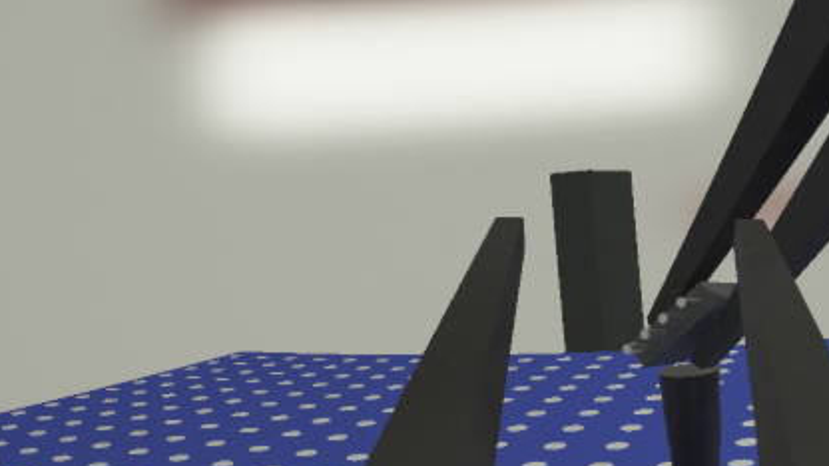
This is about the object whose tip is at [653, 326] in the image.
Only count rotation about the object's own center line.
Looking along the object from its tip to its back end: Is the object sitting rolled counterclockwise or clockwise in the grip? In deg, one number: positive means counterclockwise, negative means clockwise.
-15

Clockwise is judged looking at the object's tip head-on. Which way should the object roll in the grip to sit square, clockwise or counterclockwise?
Counterclockwise

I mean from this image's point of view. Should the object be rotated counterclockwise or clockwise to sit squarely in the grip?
Counterclockwise

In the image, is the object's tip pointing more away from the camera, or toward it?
Toward

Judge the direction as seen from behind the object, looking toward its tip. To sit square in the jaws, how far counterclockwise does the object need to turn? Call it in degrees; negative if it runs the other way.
-15
